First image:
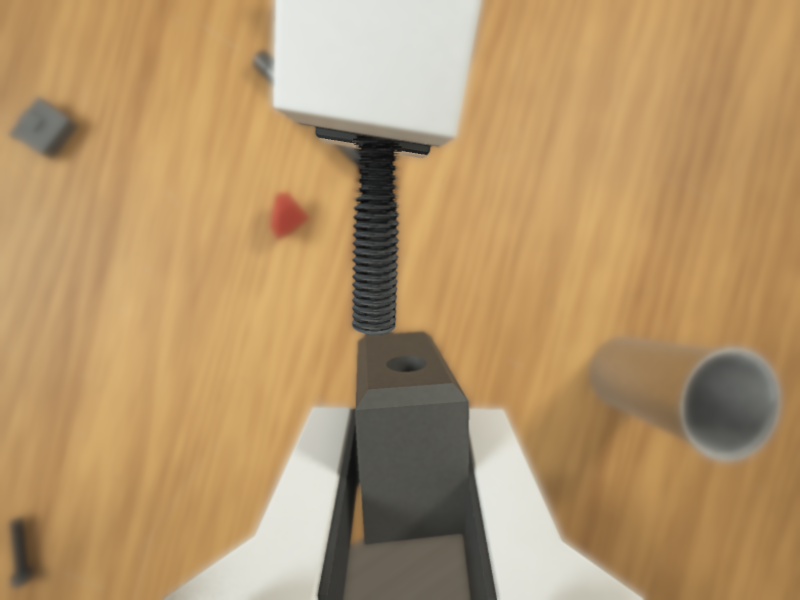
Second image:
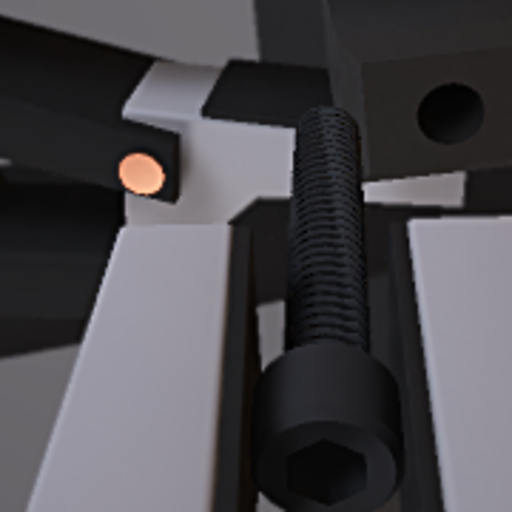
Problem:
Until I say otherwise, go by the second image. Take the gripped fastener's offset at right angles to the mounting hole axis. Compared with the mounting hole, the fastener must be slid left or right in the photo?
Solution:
Right
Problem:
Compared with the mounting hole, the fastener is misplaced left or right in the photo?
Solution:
Left
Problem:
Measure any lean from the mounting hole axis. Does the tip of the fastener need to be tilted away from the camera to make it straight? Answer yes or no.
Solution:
yes
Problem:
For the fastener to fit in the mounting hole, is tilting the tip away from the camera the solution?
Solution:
Yes
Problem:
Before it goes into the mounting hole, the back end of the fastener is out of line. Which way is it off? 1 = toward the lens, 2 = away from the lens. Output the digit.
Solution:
2
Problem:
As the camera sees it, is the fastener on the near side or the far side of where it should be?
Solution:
the near side
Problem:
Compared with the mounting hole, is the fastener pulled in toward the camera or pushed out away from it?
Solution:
Pulled in
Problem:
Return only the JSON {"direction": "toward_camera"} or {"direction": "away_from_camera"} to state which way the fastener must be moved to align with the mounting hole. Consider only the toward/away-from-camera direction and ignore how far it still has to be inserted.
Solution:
{"direction": "away_from_camera"}
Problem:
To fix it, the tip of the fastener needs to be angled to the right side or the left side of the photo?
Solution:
It needs to be angled to the left side.
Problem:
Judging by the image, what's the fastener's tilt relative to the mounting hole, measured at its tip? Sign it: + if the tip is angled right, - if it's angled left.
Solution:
6°
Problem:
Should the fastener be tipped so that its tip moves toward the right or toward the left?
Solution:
Its tip should move toward the left.
